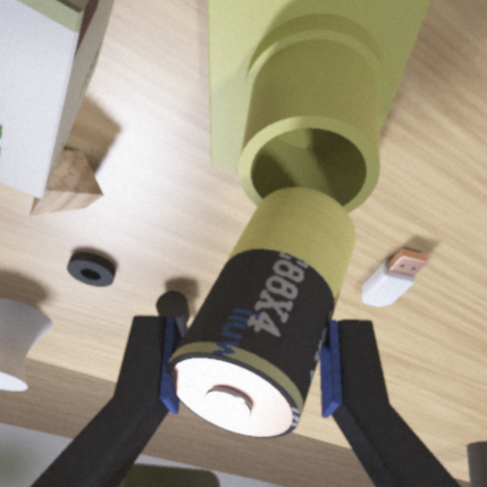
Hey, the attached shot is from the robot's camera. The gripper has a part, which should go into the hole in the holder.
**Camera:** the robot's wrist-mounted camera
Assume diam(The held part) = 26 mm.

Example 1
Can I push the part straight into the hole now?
No. Swing the part's rear end 12 deg right and 13 deg farther from the camera, pivoting on its tip. Move the part 7 mm closer to the camera. Then push it straight in.
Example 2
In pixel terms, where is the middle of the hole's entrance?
(307, 176)
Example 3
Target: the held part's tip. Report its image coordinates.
(302, 233)
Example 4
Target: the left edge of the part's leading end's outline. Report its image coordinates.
(252, 224)
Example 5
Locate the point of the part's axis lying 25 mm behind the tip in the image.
(271, 304)
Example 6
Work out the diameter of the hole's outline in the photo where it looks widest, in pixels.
116
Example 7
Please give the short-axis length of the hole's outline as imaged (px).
87
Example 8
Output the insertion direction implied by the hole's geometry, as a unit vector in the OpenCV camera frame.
[0.13, -0.89, 0.44]
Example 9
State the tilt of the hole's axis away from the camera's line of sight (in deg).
44
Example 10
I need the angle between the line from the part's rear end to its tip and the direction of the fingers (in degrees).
25
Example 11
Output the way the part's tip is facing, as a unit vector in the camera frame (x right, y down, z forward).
[0.35, -0.73, 0.58]
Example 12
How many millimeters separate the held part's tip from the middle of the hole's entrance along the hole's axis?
12 mm
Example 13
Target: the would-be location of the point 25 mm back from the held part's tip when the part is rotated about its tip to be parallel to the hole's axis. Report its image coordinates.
(295, 323)
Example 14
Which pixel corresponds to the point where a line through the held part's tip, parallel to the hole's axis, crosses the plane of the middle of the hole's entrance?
(305, 196)
